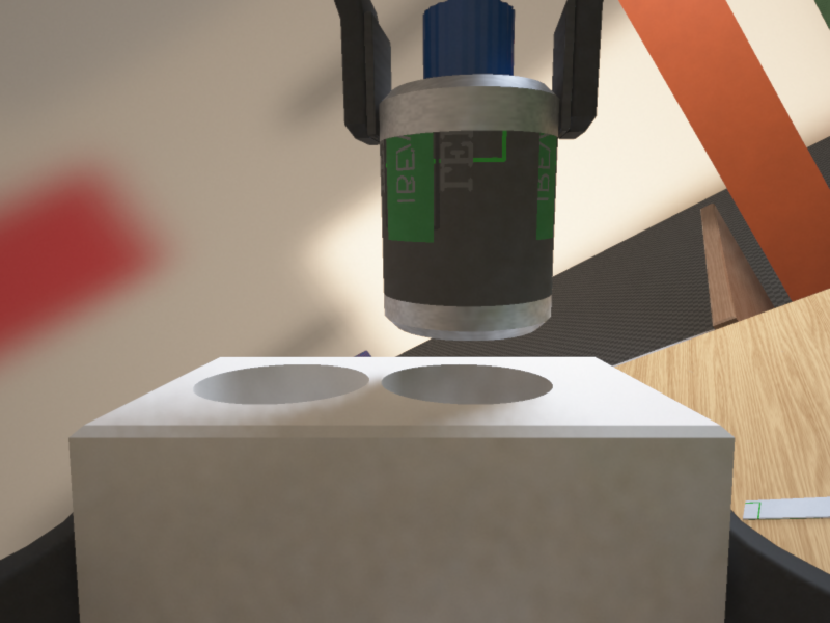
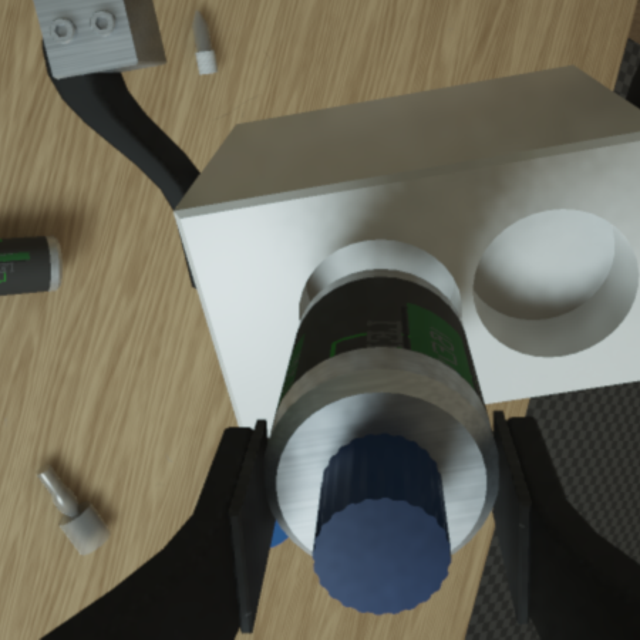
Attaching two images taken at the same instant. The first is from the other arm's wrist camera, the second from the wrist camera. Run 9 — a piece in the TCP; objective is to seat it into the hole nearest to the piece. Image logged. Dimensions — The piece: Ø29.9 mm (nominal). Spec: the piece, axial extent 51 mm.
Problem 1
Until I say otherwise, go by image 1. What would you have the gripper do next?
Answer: Swing the piece's rear end 6 degrees away from the camera, pivoting on its leading end. Then push it straight in.

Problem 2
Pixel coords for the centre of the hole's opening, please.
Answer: (465, 381)

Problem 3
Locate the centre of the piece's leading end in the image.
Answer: (466, 322)

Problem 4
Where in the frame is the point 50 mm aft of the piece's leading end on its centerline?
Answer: (468, 24)

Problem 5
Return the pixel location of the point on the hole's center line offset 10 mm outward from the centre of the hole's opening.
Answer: (466, 327)

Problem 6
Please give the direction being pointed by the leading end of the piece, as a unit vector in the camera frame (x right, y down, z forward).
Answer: [0.01, 0.98, 0.20]

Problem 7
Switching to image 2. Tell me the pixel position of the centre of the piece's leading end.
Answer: (380, 344)

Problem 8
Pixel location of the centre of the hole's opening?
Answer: (380, 314)

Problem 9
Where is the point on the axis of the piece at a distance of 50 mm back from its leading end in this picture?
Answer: (381, 548)

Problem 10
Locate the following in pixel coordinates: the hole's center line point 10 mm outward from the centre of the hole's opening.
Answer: (380, 342)

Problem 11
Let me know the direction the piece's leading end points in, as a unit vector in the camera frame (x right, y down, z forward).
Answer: [-0.01, -0.26, 0.97]

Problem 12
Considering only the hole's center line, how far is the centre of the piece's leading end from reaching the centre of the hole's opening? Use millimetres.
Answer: 11.0 mm

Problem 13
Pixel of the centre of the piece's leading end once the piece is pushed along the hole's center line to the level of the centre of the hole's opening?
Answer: (380, 313)

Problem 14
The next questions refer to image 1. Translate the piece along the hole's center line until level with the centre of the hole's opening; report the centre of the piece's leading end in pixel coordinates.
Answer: (465, 381)

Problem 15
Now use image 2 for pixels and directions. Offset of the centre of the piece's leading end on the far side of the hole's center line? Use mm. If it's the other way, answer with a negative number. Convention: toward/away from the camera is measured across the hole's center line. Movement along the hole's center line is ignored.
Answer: -0.3

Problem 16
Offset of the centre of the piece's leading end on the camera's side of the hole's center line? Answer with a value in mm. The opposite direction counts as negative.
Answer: 0.3

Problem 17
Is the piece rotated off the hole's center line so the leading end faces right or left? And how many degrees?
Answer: 0 degrees

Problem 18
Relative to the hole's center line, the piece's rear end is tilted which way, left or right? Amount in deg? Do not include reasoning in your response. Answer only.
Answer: 0 degrees
